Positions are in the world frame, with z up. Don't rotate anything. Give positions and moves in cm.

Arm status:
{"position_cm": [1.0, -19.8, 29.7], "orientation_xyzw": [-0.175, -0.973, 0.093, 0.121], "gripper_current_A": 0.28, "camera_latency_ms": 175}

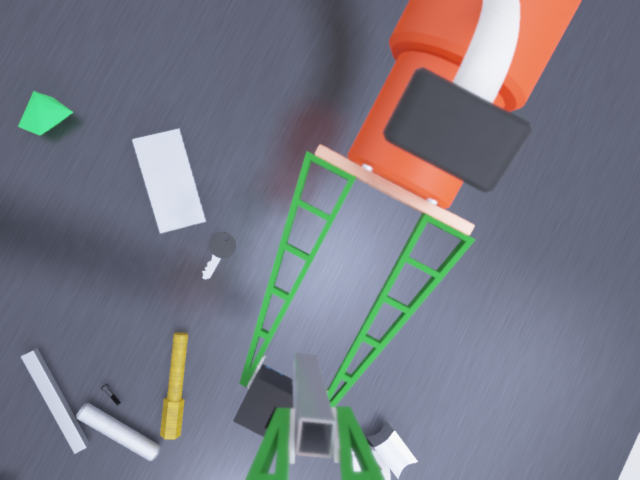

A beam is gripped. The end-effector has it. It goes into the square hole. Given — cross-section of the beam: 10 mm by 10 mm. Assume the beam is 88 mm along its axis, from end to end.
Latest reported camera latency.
175 ms
